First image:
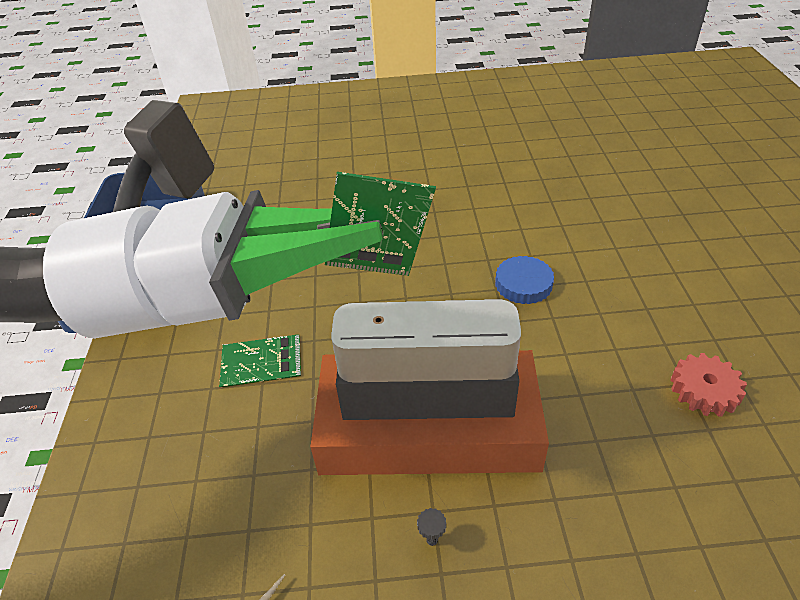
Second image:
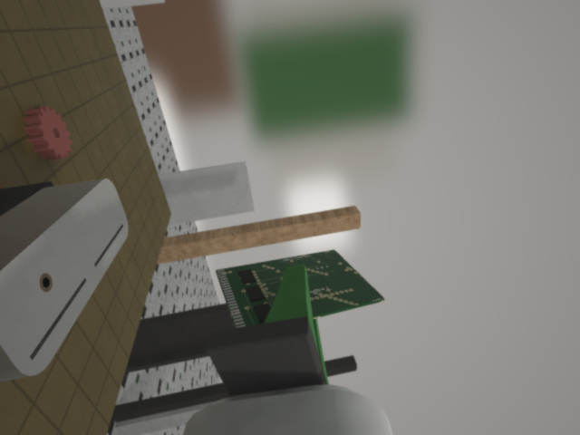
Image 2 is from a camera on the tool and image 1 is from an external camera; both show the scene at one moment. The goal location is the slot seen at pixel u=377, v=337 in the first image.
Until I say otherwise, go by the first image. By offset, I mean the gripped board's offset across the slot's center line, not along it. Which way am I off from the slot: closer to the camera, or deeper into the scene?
Closer to the camera.

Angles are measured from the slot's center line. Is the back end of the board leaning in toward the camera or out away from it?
toward

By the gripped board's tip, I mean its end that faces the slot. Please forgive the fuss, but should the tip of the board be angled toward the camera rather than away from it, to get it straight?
Yes

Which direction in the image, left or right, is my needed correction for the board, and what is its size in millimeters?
Right, 2 mm

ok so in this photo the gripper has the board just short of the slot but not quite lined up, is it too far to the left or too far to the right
too far to the left

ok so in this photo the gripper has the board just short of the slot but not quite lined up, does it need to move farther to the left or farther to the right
farther to the right

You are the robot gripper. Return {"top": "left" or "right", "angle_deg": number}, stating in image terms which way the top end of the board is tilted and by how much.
{"top": "right", "angle_deg": 12}
